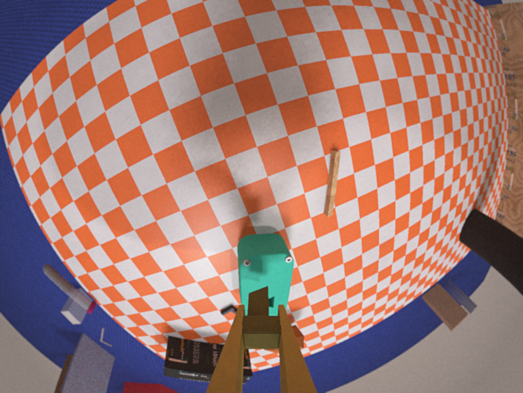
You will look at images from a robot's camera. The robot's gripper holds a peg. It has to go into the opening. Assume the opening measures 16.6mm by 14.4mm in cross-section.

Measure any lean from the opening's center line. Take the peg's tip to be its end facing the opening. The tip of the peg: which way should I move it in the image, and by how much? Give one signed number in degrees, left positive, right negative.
9°

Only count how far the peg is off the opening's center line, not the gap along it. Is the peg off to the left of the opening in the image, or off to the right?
It's off to the left.

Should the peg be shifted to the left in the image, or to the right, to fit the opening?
It should be shifted to the right.

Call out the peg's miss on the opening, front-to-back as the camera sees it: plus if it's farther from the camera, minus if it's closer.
-32.9 mm

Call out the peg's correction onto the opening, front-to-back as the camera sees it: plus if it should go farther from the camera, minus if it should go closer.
+32.9 mm

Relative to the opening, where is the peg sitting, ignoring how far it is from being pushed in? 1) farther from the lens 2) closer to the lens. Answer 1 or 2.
2
